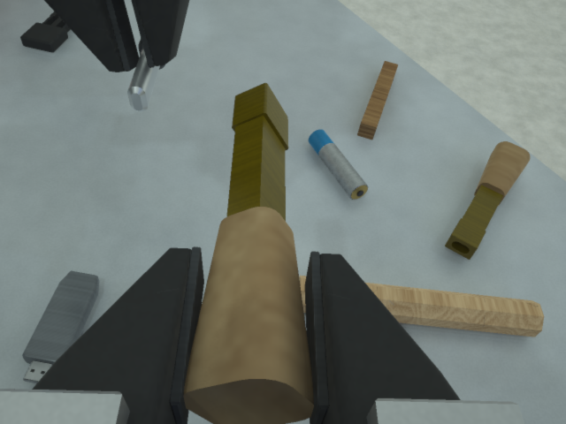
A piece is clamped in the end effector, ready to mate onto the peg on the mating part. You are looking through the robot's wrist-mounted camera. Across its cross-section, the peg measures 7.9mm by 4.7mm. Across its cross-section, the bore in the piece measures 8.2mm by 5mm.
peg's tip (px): (136, 102)
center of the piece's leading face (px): (261, 107)
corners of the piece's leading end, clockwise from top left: (233, 95), (266, 81), (288, 117), (257, 130)
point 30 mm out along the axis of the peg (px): (110, 184)
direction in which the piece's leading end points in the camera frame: [0.00, -0.75, 0.67]
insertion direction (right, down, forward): [0.00, -0.75, 0.67]
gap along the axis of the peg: 1 mm
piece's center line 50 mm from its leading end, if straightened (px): (255, 266)
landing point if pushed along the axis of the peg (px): (262, 103)
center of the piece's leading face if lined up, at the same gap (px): (135, 105)

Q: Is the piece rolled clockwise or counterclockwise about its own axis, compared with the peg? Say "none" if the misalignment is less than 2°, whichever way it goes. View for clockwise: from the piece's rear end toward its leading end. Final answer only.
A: counterclockwise

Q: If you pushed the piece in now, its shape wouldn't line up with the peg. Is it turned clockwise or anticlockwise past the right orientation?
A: It's turned anticlockwise past it.

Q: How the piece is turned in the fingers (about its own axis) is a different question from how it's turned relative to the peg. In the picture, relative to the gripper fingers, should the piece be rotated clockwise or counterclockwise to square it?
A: It should be rotated clockwise.

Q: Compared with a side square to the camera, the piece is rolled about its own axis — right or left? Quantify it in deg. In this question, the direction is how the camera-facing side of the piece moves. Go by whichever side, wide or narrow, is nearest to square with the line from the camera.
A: left, 30°
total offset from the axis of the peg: 32 mm
